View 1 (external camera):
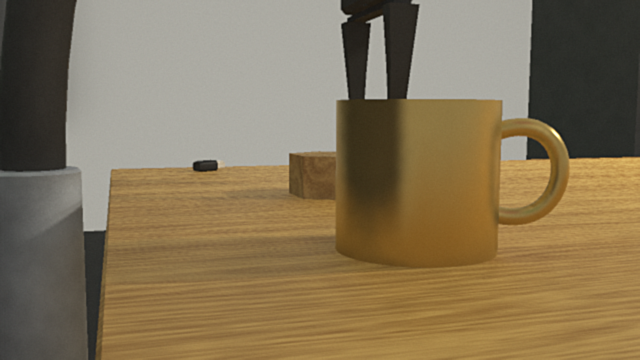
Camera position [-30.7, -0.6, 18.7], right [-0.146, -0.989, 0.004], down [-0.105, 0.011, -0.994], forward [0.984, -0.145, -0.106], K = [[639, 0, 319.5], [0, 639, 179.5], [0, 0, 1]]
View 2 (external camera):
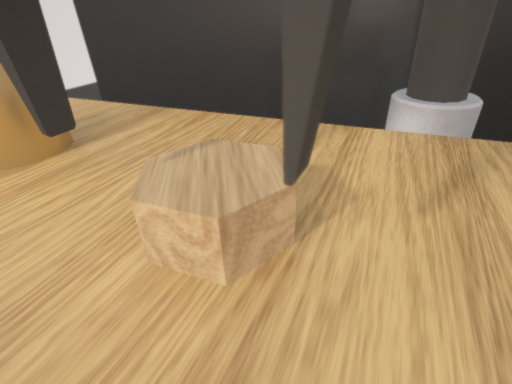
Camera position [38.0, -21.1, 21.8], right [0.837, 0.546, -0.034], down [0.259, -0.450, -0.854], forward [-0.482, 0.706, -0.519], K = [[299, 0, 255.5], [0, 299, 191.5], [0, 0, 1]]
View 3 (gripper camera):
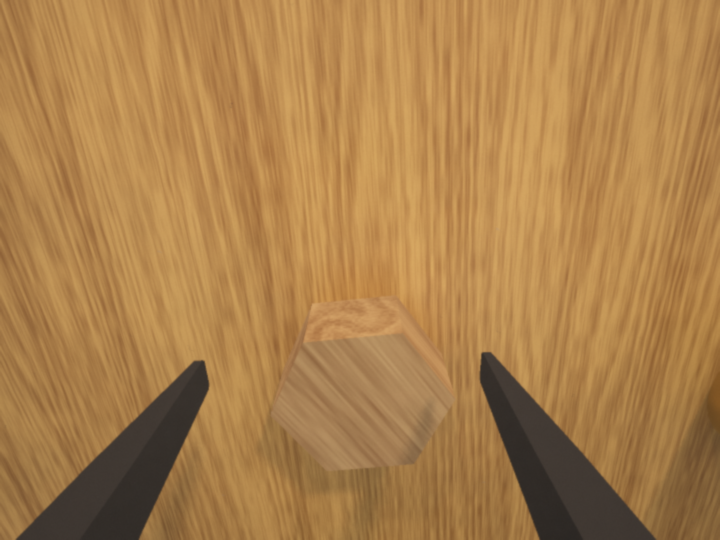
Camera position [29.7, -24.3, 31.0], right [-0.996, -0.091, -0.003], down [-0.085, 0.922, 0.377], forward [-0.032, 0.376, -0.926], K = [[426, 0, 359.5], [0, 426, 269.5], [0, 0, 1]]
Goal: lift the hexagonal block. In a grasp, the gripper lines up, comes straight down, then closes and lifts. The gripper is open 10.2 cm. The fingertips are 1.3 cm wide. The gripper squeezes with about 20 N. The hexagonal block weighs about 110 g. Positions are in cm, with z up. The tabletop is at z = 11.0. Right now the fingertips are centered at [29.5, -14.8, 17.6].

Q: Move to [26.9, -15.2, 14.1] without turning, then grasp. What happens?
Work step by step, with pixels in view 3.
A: Open fingertips: [290, 322] and [517, 315]
Their height above the table: 3.1 cm
Way in: clear.
The fingers overlap it by 0.7 cm from their tips.
They only catch its edge, so the first finger pushes it aside.
Answer: A finger catches its edge, and pushes it aside.
